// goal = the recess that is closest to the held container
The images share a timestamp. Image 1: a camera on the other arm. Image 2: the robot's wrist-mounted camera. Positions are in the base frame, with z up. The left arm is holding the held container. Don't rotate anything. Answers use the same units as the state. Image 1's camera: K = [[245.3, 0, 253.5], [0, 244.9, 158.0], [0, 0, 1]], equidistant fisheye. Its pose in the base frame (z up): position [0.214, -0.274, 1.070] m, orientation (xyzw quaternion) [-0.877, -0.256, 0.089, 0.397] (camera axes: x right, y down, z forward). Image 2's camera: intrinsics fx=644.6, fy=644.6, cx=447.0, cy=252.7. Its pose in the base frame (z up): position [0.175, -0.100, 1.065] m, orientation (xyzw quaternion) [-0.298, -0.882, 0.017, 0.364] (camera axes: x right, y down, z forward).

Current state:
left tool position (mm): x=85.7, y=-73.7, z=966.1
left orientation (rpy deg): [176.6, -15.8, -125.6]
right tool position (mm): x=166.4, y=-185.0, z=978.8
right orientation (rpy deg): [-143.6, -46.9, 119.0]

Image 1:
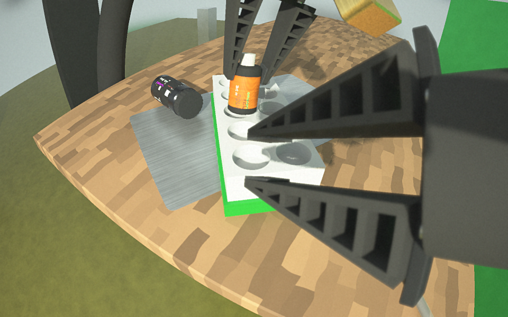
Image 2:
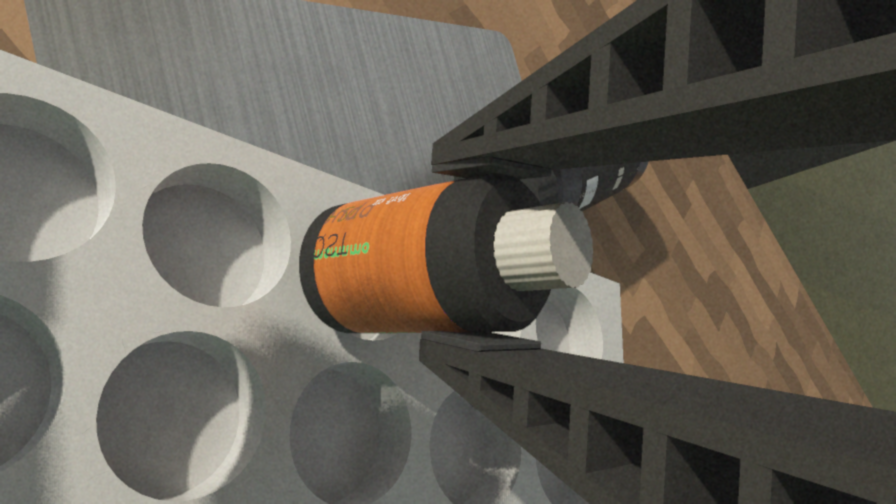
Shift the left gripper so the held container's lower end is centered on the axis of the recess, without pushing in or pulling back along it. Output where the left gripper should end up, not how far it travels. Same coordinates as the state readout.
x=77.3, y=-67.6, z=966.1

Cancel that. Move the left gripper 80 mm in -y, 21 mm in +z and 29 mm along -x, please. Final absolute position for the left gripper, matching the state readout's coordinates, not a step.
x=56.7, y=-153.7, z=987.1
